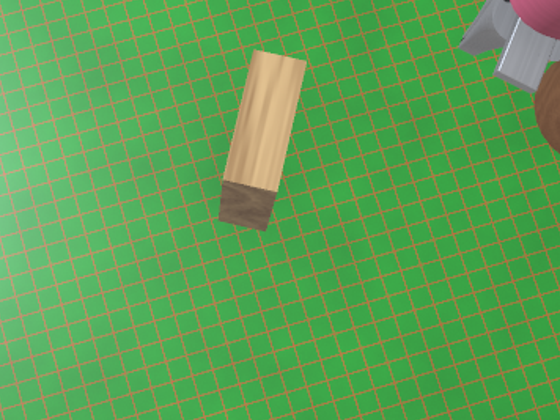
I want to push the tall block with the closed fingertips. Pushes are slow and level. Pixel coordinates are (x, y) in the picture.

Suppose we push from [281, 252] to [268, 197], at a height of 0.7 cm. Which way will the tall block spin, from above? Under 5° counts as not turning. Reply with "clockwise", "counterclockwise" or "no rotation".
clockwise
